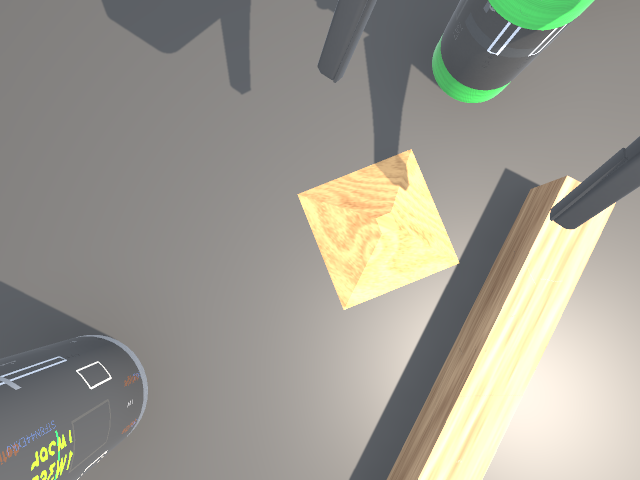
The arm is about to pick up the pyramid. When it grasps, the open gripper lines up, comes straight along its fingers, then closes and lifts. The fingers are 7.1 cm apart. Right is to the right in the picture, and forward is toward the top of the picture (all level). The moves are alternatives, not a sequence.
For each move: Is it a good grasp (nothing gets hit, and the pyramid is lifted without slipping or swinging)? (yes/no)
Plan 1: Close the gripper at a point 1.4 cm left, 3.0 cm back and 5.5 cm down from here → no
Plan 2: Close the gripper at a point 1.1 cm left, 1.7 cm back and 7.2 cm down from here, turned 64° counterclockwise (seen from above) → no
